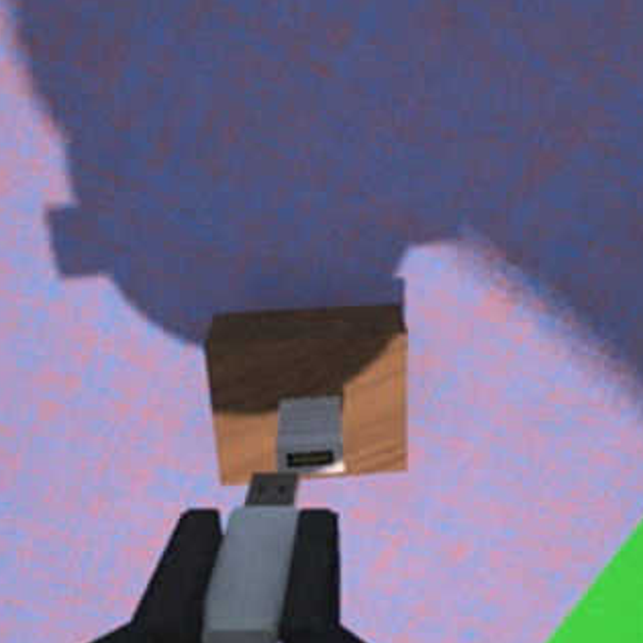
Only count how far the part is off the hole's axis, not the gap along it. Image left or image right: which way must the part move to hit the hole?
Image right
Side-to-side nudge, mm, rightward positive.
8.3 mm
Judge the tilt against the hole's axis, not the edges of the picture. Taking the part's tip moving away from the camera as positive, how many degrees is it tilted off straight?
-3.2°
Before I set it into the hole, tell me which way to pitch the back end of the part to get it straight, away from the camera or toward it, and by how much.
Toward the camera by 3.2°
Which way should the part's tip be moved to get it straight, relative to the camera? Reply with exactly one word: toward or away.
away
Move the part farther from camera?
No
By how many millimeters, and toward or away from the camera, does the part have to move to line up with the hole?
2.5 mm toward the camera.
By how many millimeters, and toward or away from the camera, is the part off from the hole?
2.5 mm away from the camera.
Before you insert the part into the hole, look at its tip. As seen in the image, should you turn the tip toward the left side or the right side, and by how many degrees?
The left side, 5.8 degrees
